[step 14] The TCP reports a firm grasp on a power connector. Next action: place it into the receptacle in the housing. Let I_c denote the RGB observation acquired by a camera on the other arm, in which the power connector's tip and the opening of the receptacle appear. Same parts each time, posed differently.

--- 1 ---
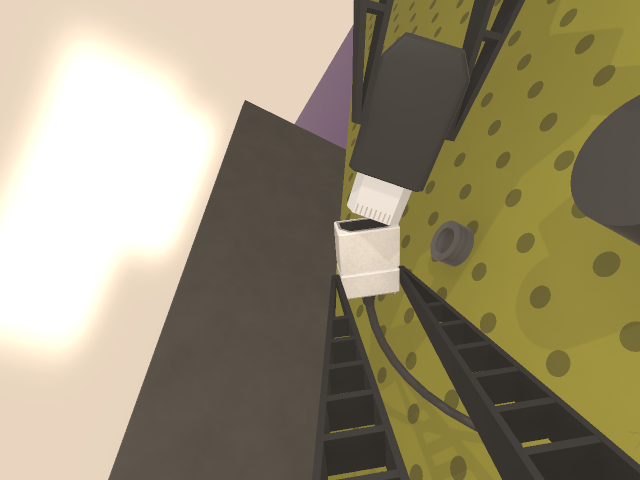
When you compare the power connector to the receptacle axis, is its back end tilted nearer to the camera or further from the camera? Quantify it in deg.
6° nearer
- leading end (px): (372, 214)
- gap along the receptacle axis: 8 mm

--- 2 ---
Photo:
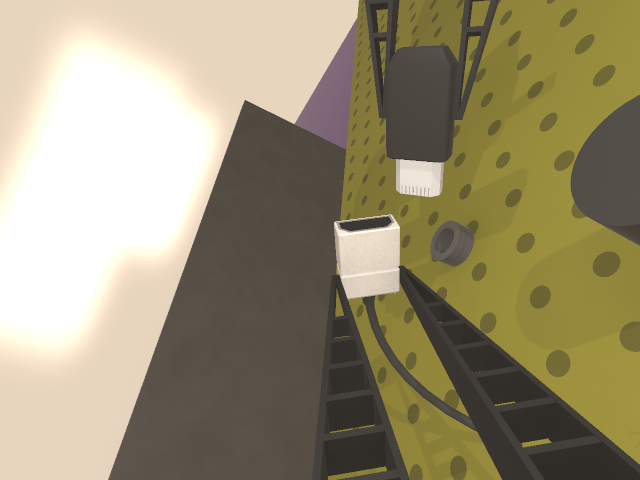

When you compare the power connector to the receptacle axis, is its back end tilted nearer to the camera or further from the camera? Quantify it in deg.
0°
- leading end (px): (417, 192)
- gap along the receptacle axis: 0 mm

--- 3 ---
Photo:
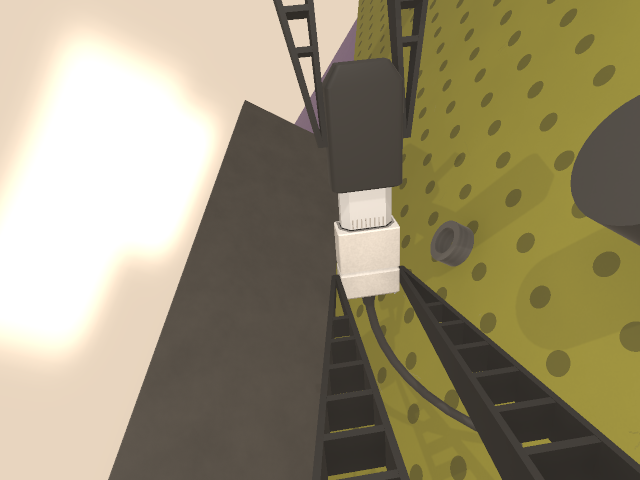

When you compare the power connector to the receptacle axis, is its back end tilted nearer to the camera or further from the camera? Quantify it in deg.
0°
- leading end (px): (366, 223)
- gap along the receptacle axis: 0 mm

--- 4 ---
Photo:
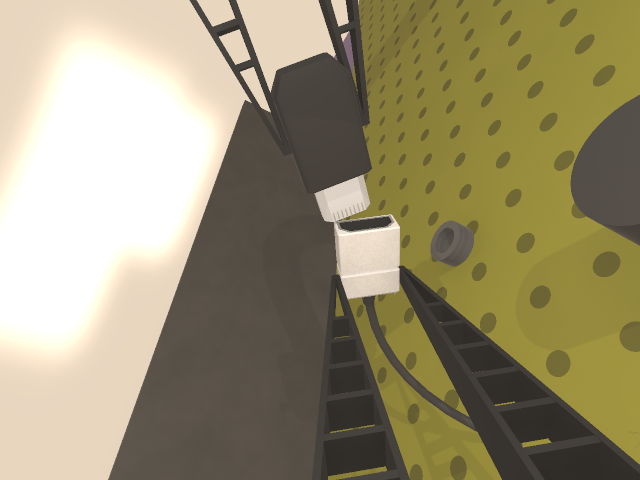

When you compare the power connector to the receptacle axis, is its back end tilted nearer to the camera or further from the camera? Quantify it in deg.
9° nearer
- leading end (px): (347, 211)
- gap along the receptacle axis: 3 mm

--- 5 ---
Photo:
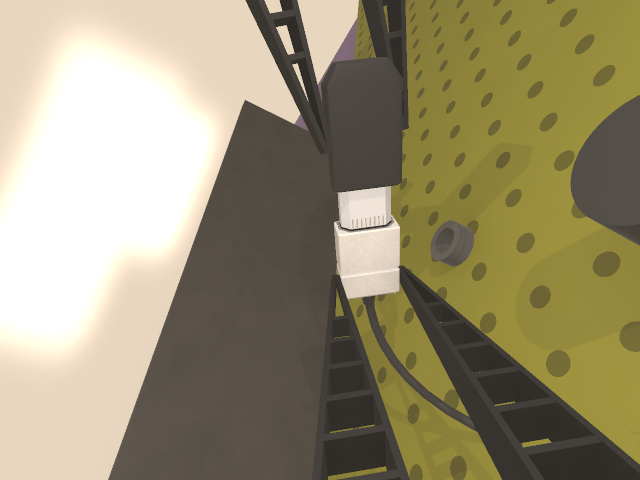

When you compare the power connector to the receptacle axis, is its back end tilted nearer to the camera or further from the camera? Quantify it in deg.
1° further
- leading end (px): (366, 223)
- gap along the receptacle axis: 0 mm

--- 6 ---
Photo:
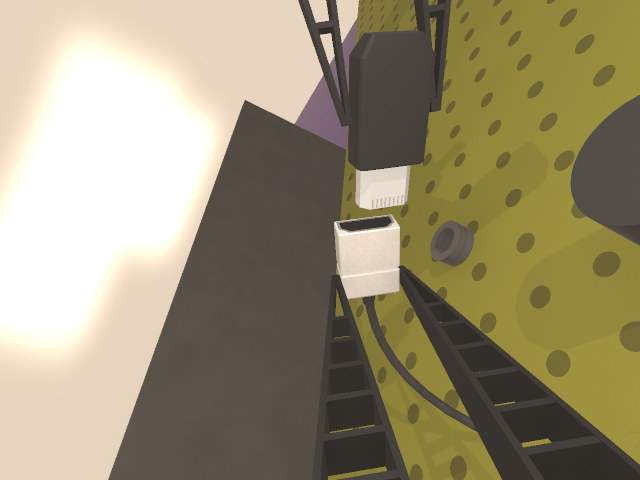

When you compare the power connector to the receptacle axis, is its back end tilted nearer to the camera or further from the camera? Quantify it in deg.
1° nearer
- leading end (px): (383, 203)
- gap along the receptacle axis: 7 mm

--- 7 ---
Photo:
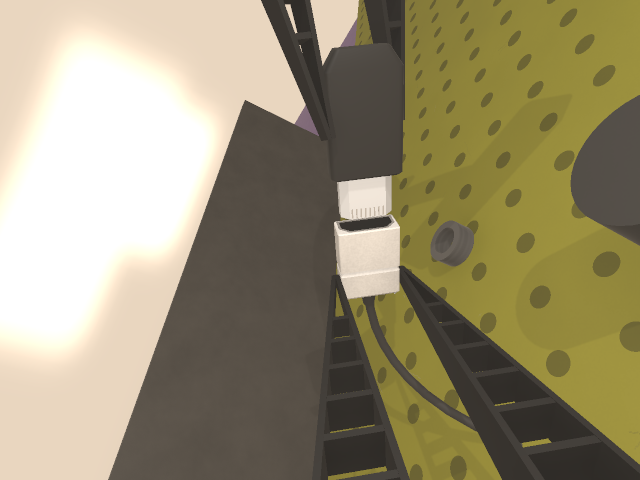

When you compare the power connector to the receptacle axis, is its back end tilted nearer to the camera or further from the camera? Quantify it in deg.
0°
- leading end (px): (365, 213)
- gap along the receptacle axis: 4 mm

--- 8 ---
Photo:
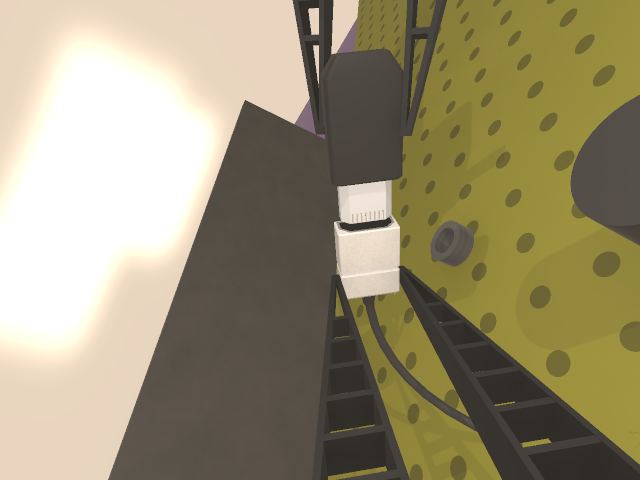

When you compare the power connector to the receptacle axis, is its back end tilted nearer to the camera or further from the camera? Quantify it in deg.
0°
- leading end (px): (366, 217)
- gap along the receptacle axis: 3 mm
